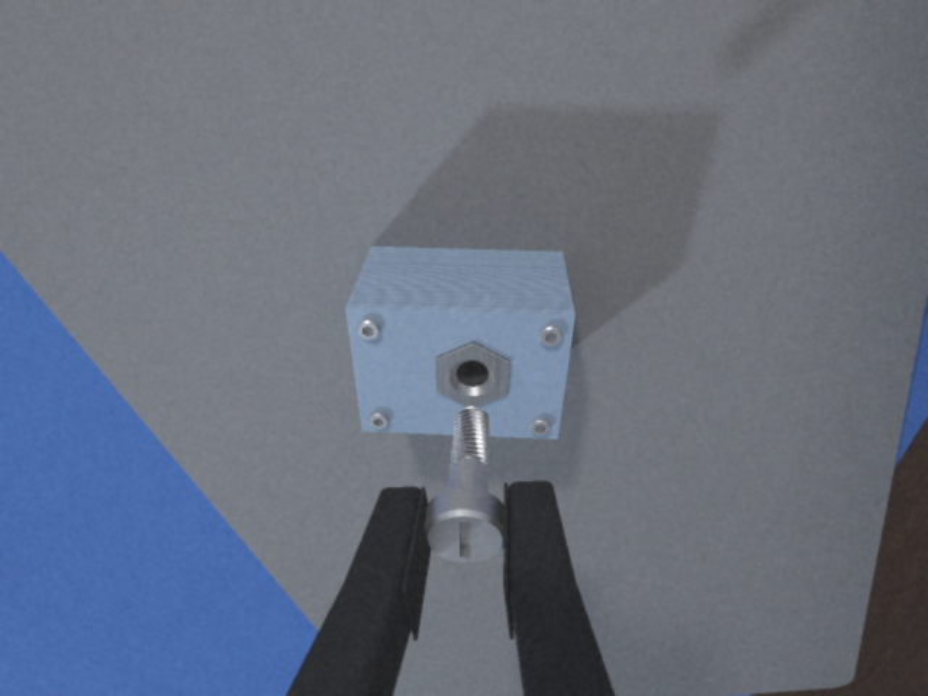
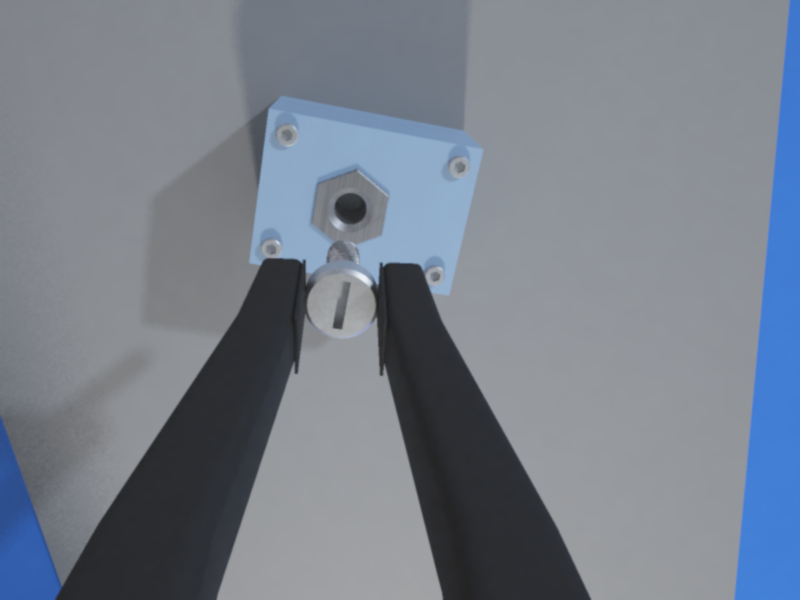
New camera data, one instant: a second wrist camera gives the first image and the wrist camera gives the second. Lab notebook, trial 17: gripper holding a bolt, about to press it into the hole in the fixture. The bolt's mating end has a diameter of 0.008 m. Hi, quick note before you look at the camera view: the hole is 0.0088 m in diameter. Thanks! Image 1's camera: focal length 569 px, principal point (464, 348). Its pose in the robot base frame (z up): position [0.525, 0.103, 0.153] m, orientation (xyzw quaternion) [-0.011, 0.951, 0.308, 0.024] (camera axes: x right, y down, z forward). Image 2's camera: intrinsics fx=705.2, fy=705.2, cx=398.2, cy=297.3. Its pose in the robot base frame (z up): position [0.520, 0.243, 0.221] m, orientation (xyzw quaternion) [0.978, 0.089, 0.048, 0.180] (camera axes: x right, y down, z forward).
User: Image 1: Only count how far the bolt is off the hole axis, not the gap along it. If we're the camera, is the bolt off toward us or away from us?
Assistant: toward us

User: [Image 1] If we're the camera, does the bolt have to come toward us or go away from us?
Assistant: away from us
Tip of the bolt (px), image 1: (472, 418)
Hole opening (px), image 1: (472, 378)
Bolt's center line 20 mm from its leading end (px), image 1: (468, 486)
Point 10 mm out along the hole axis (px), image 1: (470, 403)
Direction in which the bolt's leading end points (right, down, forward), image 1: [0.05, -0.58, 0.81]
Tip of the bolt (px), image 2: (343, 254)
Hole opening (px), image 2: (350, 210)
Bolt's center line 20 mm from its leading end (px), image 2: (342, 283)
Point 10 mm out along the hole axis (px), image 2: (350, 220)
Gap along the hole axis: 21.7 mm
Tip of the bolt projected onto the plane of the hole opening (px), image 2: (344, 230)
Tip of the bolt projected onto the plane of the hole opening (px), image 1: (475, 360)
